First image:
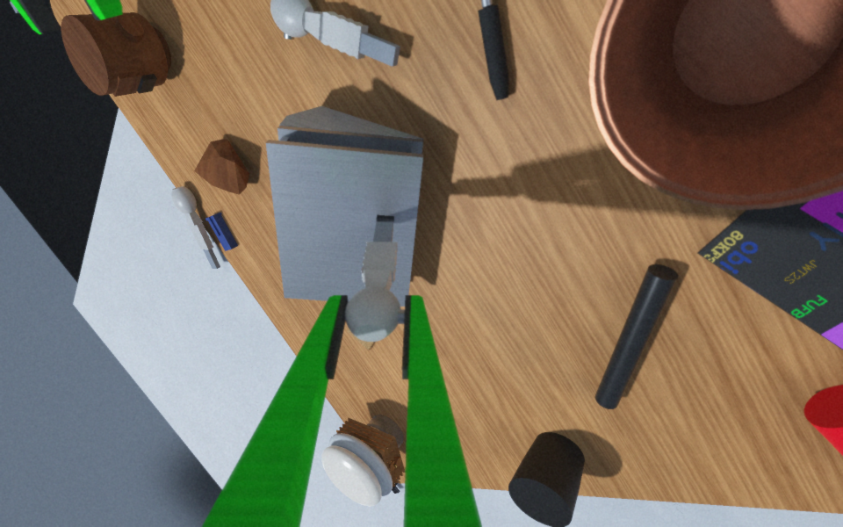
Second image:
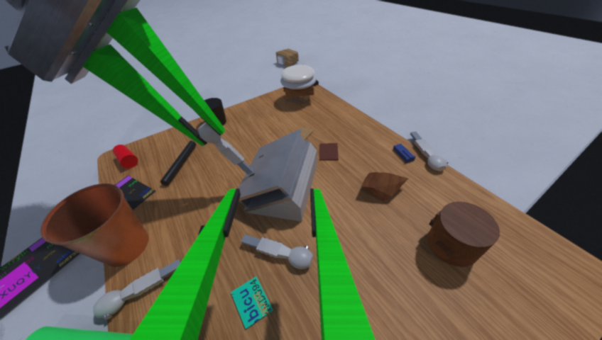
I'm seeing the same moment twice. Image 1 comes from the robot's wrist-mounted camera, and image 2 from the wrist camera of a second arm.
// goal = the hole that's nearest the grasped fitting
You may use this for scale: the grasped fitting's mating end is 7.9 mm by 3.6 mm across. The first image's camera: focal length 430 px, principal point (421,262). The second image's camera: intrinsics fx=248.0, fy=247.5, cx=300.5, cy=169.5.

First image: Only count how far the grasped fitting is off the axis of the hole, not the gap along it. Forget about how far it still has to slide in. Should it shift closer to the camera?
Yes
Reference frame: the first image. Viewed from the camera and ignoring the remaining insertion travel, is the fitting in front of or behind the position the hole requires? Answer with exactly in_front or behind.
behind
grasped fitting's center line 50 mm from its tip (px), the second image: (216,140)
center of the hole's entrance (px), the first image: (385,219)
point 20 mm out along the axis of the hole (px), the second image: (239,162)
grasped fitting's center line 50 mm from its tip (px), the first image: (375,295)
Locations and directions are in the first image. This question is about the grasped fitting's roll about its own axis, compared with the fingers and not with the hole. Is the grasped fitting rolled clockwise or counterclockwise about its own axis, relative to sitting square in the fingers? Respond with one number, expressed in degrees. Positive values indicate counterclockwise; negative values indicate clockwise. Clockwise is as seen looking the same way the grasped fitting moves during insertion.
0
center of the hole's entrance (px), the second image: (251,175)
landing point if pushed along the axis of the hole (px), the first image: (385,222)
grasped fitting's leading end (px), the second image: (250,172)
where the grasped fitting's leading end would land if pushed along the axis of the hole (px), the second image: (252,174)
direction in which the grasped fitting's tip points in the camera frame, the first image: [0.00, -0.59, 0.81]
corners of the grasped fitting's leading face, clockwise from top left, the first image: (376,221), (393,221), (393,228), (376,228)
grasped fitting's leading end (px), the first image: (384,224)
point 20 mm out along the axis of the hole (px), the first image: (382,243)
